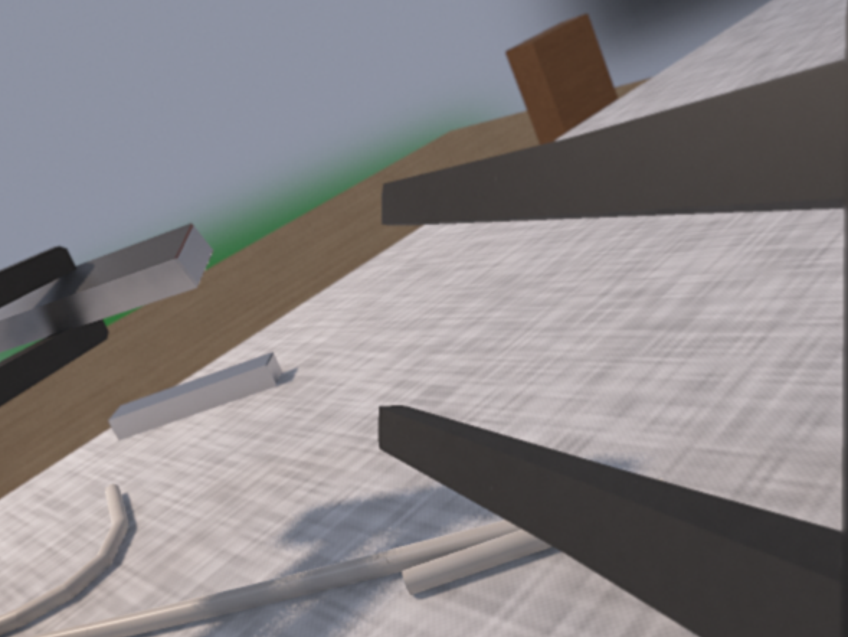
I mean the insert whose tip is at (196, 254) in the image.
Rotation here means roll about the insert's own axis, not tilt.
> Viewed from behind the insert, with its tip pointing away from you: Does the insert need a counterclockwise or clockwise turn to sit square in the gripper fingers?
Counterclockwise
